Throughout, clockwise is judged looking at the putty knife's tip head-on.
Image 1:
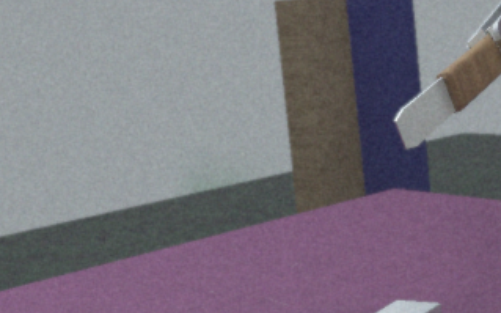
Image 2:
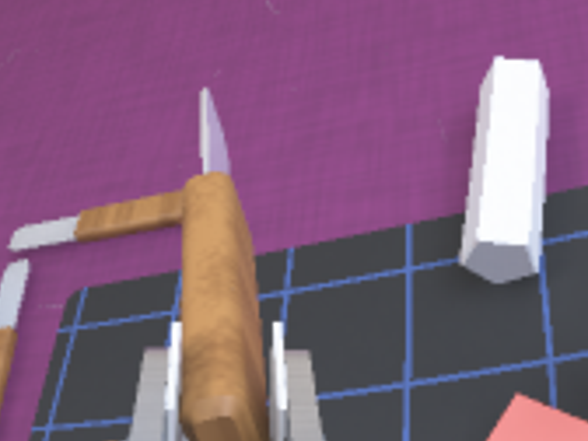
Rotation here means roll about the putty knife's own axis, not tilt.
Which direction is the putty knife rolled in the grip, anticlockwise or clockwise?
clockwise
